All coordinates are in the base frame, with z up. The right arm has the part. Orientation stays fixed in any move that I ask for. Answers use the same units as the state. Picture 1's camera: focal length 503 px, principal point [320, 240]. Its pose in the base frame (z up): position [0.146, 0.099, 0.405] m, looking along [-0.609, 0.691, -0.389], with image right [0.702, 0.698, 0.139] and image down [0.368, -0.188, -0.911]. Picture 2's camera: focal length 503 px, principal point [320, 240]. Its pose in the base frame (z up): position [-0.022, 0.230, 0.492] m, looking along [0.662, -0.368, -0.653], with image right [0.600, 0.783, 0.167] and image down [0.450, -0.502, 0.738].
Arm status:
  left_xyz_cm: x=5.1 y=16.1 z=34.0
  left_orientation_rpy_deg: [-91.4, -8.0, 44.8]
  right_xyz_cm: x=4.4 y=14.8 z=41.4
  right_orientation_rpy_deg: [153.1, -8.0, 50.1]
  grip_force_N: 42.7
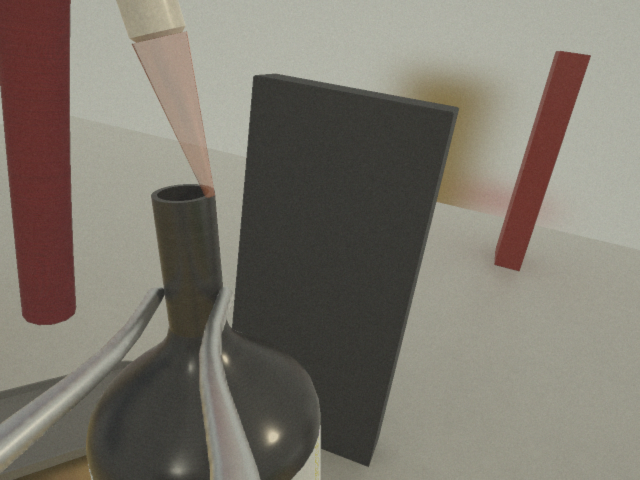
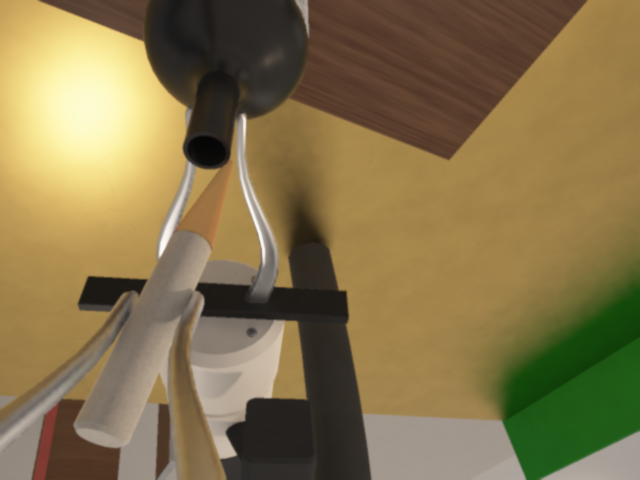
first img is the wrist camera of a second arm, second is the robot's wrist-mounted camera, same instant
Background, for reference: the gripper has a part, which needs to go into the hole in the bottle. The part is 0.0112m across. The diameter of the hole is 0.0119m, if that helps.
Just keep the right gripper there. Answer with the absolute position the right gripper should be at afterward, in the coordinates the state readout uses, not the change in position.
x=4.4 y=14.8 z=41.4

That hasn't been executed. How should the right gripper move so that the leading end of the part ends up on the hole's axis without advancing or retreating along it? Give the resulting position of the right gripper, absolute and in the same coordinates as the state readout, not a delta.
x=3.7 y=14.5 z=41.3
